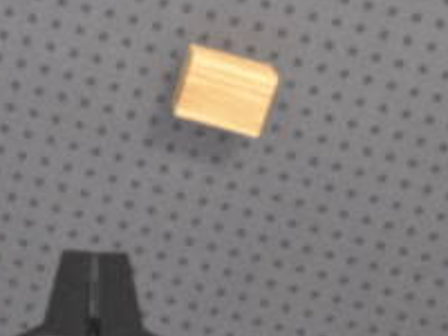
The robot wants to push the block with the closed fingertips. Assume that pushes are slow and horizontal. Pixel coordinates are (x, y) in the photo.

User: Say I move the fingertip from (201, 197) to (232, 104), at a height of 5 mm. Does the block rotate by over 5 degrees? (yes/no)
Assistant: yes

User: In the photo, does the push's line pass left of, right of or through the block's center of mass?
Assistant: Right of it

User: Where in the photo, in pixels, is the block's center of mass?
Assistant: (223, 90)

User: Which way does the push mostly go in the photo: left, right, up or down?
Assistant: up
